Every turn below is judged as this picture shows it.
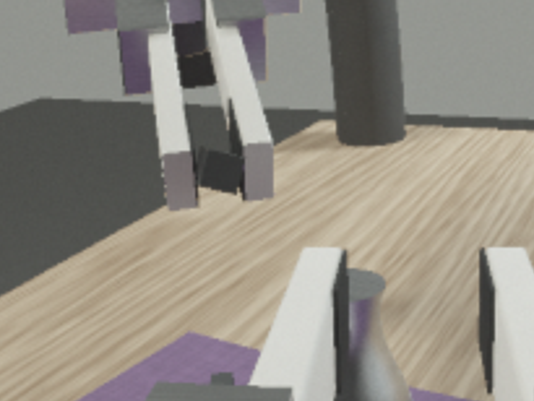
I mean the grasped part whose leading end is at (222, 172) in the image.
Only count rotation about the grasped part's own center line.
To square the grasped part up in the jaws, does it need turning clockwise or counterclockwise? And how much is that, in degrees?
20° counterclockwise

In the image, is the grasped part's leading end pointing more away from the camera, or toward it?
toward
